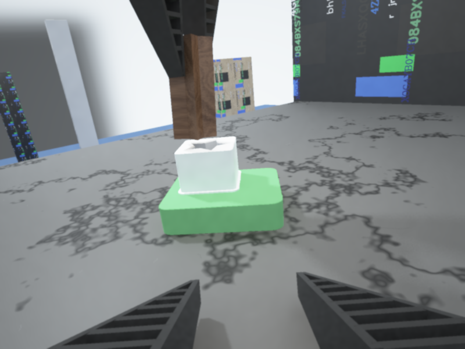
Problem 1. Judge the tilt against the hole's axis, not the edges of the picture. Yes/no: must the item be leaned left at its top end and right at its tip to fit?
yes
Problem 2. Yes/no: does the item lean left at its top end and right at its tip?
no
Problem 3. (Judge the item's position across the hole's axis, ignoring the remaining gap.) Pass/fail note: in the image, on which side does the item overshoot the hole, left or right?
Left
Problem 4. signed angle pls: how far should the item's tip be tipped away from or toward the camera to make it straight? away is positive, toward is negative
+2°
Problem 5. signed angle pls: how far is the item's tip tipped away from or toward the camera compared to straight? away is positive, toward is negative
-2°
